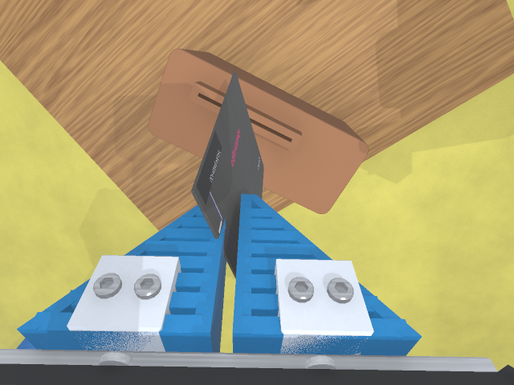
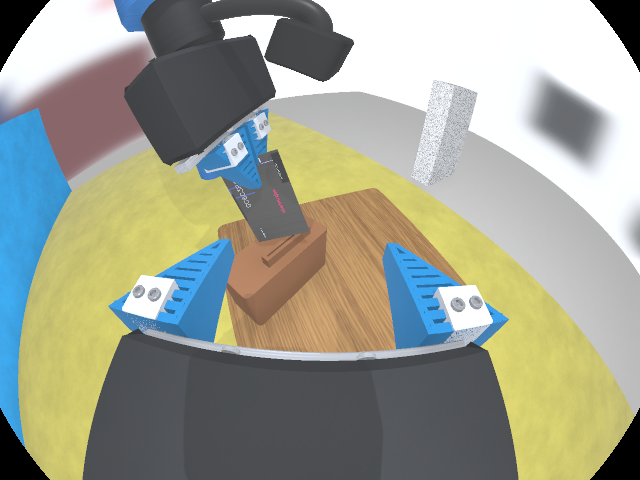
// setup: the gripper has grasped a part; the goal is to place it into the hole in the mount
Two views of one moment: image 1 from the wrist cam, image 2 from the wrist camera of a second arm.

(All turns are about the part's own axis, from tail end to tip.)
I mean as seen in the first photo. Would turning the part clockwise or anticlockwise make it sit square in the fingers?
Clockwise

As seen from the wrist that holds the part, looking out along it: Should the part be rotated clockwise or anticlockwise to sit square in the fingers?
Clockwise

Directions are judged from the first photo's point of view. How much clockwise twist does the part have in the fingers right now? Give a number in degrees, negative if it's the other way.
-16.8

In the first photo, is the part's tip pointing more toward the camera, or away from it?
Away

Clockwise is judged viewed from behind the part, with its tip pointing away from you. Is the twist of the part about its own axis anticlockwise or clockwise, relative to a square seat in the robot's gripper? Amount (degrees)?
16.8° anticlockwise
